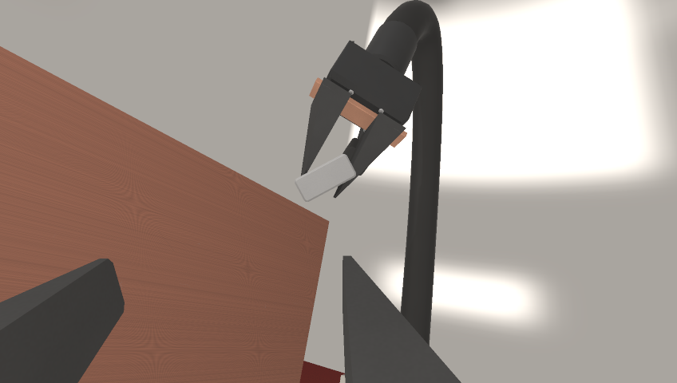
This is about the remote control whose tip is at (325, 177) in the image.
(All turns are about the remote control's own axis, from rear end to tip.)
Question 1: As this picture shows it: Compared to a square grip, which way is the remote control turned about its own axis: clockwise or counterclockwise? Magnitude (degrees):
Clockwise, 32°

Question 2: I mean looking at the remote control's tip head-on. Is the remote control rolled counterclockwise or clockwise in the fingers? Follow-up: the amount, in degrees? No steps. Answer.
Clockwise, 32°

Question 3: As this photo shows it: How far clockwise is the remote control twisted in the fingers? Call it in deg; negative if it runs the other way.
32
